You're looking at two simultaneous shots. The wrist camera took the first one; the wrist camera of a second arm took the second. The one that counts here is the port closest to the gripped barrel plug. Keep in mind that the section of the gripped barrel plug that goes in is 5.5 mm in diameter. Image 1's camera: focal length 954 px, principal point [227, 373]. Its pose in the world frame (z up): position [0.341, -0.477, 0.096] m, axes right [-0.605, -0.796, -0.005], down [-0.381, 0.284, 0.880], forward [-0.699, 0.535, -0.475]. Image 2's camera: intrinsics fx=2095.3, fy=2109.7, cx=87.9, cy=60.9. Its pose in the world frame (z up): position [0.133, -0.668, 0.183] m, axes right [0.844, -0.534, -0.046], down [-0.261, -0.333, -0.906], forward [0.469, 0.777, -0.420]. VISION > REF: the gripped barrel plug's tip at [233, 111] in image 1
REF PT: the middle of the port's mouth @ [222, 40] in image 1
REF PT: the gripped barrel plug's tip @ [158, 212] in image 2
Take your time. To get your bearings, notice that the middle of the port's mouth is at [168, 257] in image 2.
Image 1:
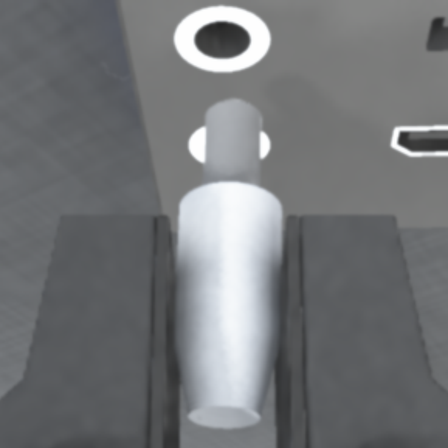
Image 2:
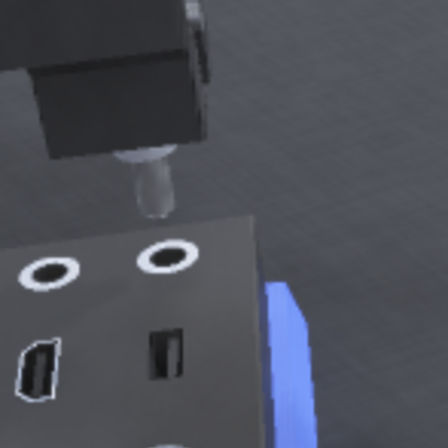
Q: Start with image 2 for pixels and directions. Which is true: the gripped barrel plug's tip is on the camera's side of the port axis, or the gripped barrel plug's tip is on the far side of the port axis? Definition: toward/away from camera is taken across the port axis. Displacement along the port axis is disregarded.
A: camera's side

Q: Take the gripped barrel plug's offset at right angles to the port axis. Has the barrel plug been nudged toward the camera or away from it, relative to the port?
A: Toward it

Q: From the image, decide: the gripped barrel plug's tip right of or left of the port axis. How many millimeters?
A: 0.2 mm left

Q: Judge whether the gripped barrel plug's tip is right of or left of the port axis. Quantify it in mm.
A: 0.2 mm left

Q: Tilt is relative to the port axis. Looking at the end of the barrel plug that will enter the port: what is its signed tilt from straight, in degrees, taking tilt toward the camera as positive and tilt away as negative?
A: 2°

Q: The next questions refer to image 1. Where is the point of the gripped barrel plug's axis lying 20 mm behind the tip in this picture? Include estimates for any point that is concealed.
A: [228, 297]

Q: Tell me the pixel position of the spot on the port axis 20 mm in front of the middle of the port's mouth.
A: [221, 215]

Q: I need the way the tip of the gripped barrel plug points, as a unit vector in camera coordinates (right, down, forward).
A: [0.03, -0.94, 0.35]

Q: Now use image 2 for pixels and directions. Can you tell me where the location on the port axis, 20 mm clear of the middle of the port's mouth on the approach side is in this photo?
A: [145, 141]

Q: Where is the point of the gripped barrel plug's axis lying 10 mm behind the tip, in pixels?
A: [147, 153]

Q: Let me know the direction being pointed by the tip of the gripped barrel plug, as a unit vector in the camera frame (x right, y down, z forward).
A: [0.18, 0.91, 0.38]

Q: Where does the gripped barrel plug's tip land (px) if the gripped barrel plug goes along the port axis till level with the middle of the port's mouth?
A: [167, 260]

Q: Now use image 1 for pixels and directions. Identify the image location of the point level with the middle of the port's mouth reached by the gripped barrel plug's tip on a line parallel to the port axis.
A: [233, 40]

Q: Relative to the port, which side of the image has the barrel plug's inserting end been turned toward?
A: Right

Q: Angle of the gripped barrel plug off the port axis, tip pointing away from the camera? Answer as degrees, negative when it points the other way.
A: 0
